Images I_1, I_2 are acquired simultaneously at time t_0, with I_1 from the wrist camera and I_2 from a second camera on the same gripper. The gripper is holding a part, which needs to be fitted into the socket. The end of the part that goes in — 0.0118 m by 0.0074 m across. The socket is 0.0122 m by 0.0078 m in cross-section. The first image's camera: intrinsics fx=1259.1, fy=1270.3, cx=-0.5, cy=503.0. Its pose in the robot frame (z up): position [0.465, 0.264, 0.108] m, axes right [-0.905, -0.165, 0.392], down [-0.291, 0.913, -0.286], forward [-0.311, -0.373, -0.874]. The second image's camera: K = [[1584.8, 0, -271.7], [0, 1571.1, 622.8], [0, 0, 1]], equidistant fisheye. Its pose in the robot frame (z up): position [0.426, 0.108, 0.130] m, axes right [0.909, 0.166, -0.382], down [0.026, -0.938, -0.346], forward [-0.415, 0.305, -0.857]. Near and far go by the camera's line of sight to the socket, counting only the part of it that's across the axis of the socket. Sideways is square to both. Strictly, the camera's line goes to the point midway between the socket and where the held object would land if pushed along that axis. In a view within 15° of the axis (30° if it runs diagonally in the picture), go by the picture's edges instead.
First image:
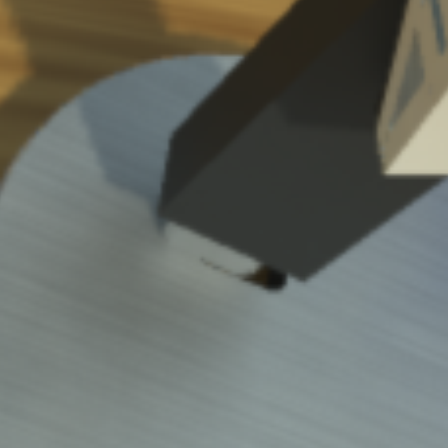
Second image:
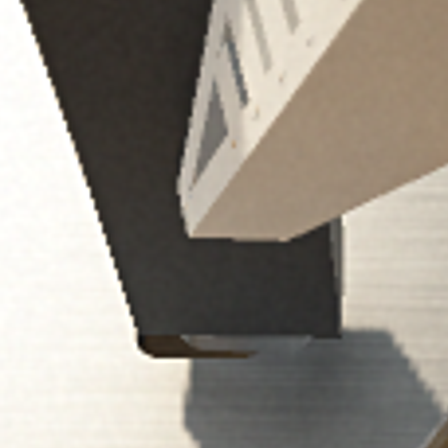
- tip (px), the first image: [209, 234]
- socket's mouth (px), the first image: [242, 247]
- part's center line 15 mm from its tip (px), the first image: [291, 160]
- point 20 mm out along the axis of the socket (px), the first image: [359, 149]
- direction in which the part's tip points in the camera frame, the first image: [-0.39, 0.29, 0.87]
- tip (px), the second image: [248, 318]
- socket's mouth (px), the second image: [202, 321]
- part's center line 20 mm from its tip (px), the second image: [221, 191]
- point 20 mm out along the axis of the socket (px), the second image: [169, 195]
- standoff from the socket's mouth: 0.01 cm
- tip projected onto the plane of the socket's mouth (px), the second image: [248, 319]
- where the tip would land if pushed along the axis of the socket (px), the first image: [208, 234]

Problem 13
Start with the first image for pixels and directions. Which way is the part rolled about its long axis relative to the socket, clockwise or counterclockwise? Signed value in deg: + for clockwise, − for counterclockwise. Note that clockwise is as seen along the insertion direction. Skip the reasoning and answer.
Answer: 1.3

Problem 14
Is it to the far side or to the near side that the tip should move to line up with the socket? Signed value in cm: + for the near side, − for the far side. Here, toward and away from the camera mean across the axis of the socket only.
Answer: -0.26

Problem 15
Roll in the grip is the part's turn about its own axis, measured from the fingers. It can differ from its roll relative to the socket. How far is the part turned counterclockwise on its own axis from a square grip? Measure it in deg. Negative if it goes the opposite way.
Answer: -12.5
